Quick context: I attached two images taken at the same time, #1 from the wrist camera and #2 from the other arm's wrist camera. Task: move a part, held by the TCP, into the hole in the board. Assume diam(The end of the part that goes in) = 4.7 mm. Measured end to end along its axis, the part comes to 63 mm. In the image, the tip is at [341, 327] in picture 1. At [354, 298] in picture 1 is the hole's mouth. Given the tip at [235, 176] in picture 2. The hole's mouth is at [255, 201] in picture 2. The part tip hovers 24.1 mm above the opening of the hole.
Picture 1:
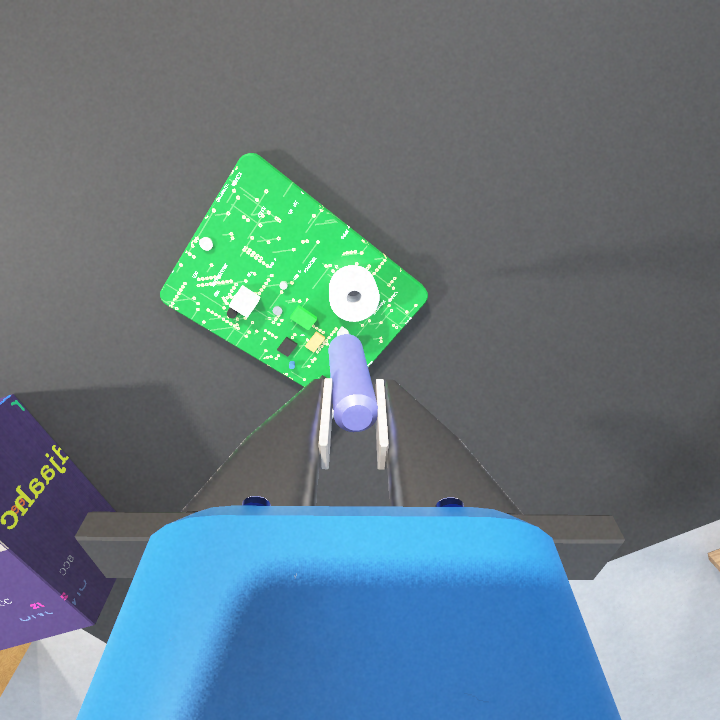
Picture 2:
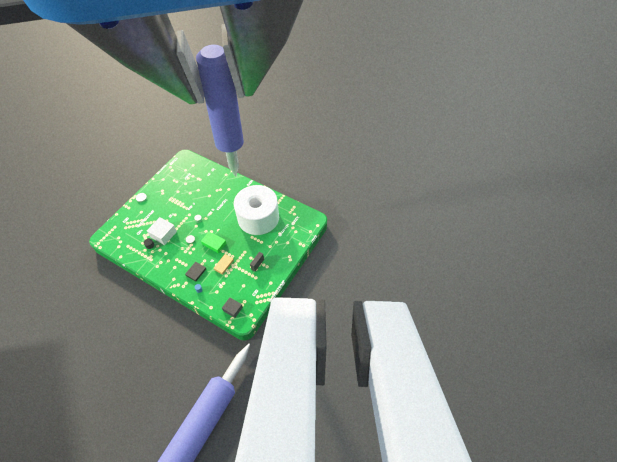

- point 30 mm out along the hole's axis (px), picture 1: [359, 326]
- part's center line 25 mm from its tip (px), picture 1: [346, 354]
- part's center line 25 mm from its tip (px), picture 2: [228, 135]
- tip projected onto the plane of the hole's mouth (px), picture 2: [242, 207]
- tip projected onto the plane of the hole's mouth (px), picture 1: [339, 305]
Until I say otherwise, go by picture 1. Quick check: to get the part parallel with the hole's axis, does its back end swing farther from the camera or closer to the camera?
farther
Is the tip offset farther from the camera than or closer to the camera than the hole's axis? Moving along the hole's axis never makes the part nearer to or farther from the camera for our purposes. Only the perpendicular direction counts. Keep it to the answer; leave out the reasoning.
farther
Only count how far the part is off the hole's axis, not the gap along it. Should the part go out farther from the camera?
No
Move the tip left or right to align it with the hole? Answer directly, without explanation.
right
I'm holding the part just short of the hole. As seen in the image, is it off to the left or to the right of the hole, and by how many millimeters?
To the left, 6.9 mm
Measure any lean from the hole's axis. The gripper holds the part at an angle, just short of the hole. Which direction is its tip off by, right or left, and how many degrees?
Left, 2 degrees
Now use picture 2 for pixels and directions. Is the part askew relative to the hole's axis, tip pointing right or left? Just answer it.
left
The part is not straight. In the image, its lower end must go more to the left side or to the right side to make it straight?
right
